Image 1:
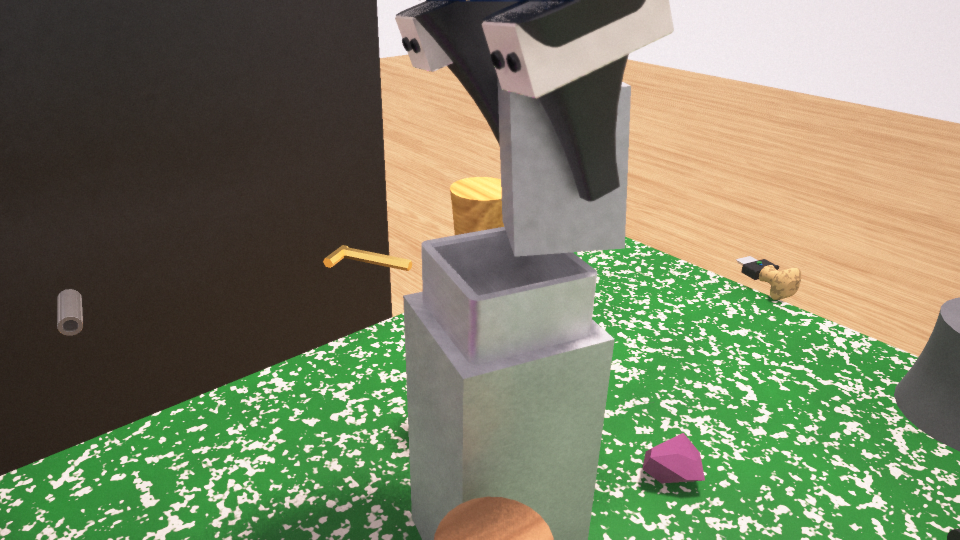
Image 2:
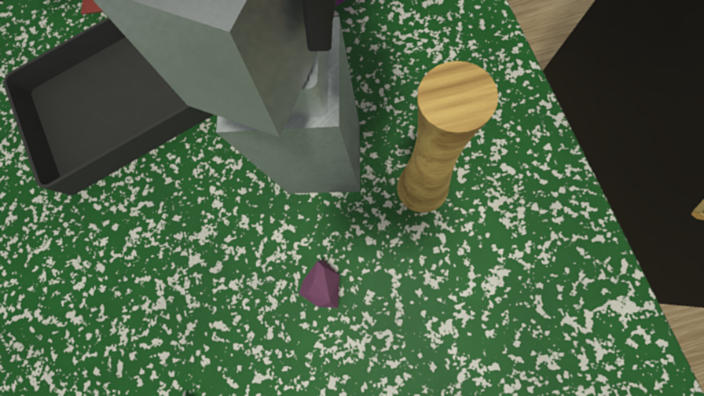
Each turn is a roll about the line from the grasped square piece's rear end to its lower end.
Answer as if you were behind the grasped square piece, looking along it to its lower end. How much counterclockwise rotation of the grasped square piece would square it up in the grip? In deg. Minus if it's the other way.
20
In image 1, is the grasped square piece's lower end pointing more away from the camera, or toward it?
away
